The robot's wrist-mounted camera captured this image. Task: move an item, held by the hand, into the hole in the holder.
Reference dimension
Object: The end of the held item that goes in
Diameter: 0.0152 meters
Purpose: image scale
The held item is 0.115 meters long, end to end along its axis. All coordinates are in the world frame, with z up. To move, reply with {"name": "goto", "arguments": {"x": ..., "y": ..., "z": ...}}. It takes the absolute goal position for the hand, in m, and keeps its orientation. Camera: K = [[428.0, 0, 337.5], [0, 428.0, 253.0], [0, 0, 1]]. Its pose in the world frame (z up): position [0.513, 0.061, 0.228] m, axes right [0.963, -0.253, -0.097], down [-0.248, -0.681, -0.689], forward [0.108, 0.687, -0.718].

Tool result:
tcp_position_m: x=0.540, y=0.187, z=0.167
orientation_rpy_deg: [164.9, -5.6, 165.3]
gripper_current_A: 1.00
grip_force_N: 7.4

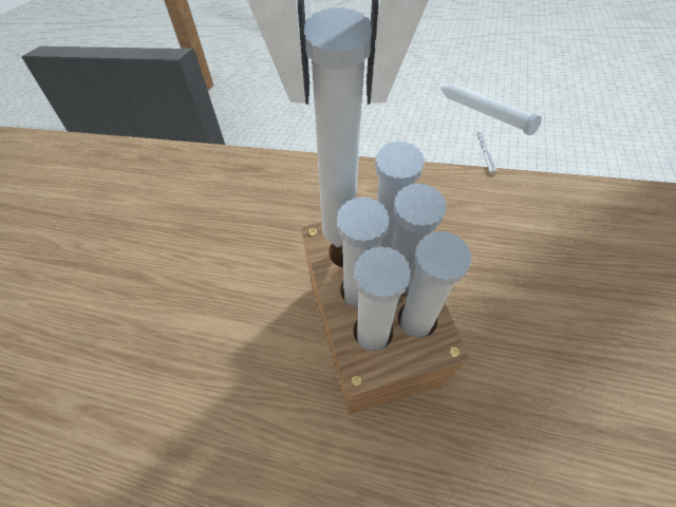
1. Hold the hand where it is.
{"name": "goto", "arguments": {"x": 0.540, "y": 0.187, "z": 0.167}}
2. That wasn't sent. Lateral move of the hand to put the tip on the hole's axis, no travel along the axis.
{"name": "goto", "arguments": {"x": 0.544, "y": 0.185, "z": 0.166}}
